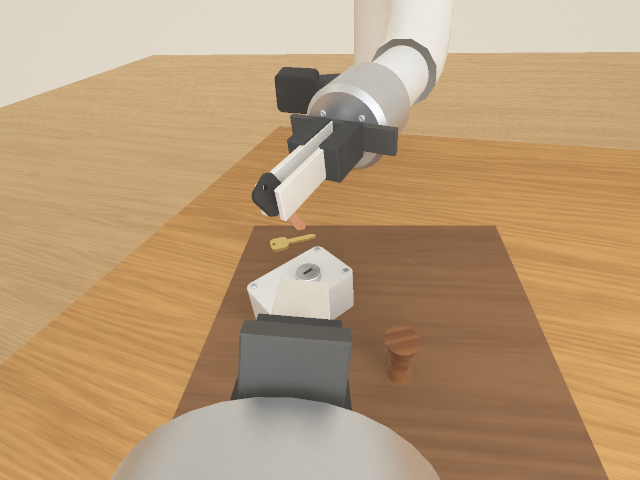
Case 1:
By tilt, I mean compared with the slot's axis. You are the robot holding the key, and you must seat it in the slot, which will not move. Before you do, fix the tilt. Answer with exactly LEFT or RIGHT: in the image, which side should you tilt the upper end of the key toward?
RIGHT

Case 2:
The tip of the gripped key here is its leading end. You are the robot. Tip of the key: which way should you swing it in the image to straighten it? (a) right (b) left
b

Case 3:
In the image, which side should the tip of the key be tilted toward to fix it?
Left

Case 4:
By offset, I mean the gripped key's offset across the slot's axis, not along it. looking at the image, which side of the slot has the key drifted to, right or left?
right

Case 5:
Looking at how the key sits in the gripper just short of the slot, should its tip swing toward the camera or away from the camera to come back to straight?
Its tip should swing 7° toward the camera.

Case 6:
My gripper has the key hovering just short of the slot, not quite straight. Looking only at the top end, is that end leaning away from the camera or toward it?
Toward the camera.

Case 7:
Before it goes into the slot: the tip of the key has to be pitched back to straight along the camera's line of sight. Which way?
Toward the lens

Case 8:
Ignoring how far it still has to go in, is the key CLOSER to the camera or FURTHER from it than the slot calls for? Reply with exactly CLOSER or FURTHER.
CLOSER

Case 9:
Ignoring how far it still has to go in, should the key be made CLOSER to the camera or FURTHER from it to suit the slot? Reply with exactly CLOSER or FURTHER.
FURTHER
